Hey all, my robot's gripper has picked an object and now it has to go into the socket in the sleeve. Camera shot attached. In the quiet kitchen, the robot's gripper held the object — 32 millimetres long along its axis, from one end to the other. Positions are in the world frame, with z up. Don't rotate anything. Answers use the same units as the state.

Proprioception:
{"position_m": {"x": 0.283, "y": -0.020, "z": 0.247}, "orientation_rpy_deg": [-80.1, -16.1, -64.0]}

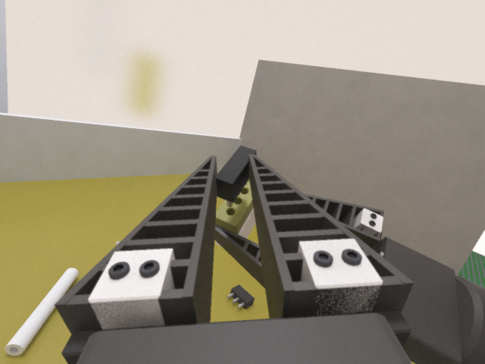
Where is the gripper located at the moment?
{"x": 0.283, "y": -0.020, "z": 0.247}
